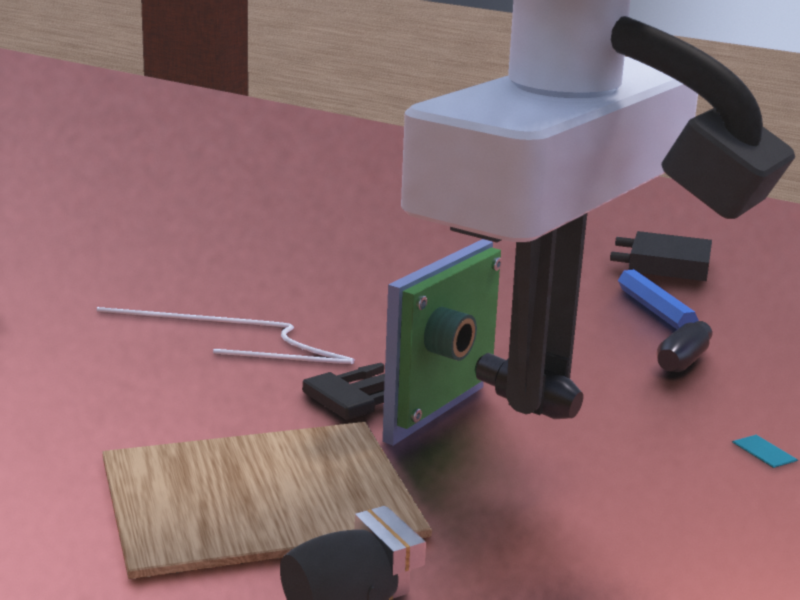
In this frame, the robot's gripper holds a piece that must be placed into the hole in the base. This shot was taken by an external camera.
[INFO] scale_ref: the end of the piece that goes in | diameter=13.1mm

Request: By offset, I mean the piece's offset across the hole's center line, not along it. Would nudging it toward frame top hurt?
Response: No
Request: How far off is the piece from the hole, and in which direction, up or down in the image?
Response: 10 mm down
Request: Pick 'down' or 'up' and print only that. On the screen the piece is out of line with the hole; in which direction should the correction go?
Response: up
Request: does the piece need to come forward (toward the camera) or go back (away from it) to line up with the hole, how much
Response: back, 4 mm
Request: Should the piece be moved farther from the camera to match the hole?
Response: Yes
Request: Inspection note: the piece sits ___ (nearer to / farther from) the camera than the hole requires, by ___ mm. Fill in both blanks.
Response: Nearer to, 4 mm
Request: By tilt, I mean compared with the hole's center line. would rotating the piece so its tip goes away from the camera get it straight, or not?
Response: yes
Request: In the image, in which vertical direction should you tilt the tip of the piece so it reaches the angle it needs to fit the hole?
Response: Down
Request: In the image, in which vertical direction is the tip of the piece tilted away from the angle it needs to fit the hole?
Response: Up
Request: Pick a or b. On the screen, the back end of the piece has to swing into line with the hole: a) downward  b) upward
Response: b
